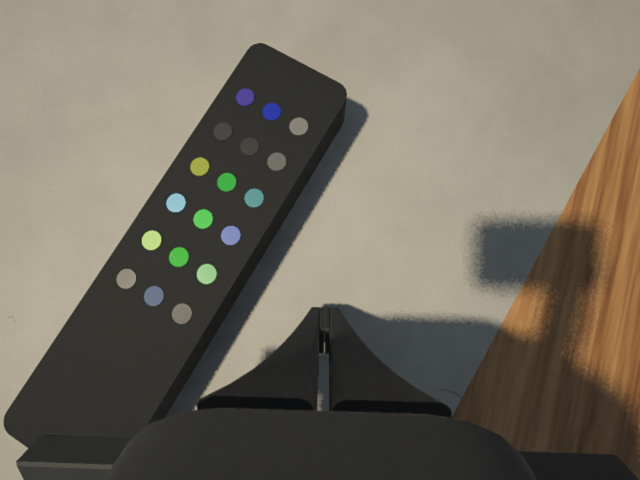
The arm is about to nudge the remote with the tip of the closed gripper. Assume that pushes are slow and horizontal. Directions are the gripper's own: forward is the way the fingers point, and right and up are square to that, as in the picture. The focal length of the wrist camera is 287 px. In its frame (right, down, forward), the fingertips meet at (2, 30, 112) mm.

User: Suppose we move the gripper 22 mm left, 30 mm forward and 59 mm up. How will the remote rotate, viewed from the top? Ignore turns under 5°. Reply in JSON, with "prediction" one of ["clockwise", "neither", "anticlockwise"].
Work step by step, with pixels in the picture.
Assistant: The push goes from (324, 317) to (275, 155).
In the picture, it goes mostly up.
The center of mass is at (196, 249). Projected to the push's height, it's at (200, 250).
The push's line passes right of the center of mass.
Pushing up, right of the center of mass, turns it counterclockwise.
Answer: {"prediction": "anticlockwise"}

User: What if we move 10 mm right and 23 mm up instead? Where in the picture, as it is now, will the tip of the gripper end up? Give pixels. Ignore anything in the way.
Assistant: (353, 263)

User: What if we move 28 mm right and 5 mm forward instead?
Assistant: (394, 312)

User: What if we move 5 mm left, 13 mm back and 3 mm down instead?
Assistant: (309, 347)
